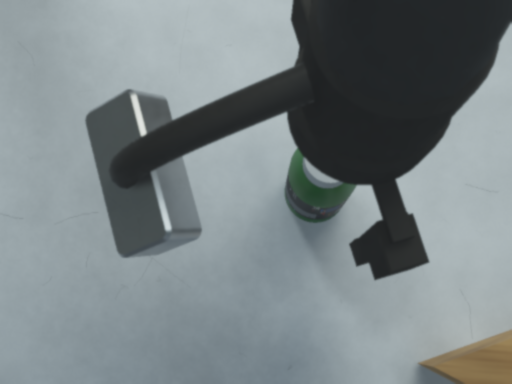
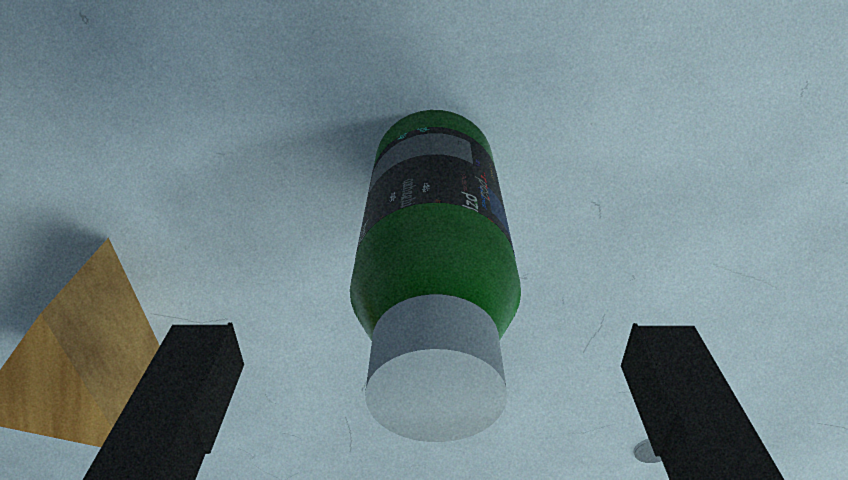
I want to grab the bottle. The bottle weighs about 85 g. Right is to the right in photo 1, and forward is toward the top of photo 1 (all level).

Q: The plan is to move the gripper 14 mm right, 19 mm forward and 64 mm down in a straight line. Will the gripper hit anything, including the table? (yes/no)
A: no
